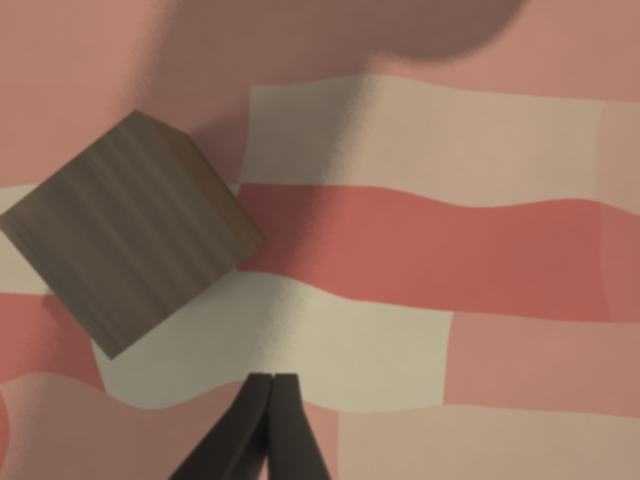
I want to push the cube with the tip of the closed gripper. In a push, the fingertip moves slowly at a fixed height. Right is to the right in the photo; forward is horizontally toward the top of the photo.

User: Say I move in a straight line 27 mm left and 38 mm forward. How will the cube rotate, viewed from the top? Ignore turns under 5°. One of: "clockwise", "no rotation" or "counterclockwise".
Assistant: no rotation

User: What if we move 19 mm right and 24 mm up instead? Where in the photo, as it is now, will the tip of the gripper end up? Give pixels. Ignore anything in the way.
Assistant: [336, 441]

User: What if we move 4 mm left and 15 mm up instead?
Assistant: [252, 423]

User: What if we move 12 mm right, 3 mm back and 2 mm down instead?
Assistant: [312, 405]

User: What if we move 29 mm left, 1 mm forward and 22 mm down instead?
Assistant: [198, 369]

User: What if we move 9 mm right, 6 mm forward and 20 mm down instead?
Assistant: [302, 355]
